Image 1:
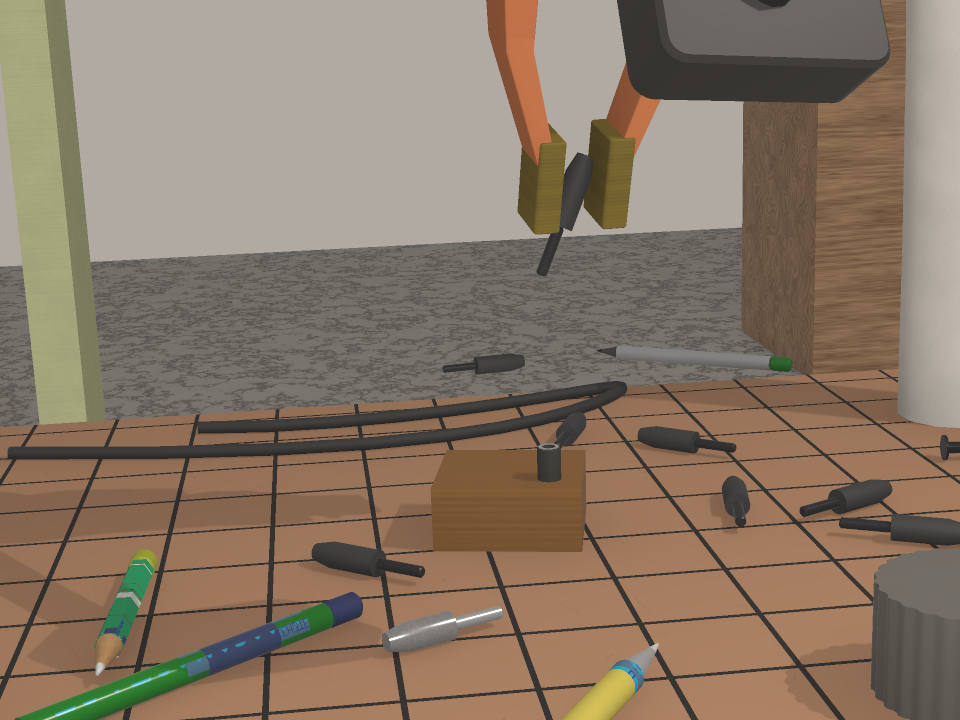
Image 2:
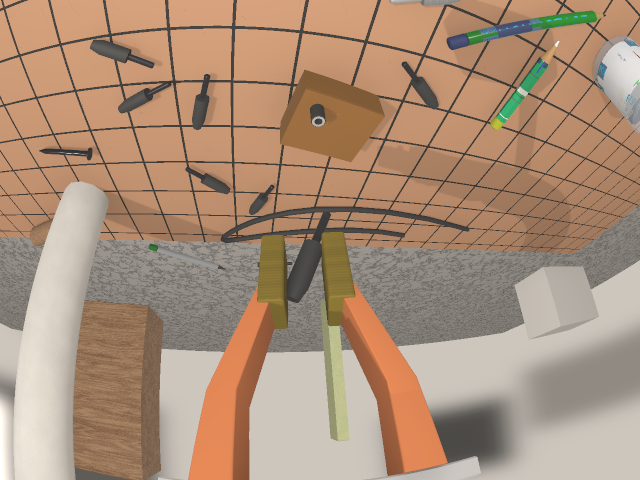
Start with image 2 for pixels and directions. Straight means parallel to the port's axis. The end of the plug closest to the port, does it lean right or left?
It leans right.

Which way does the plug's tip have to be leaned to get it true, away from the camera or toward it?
Toward

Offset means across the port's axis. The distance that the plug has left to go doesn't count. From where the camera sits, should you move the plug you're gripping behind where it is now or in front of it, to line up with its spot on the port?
In front

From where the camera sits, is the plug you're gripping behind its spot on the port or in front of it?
Behind
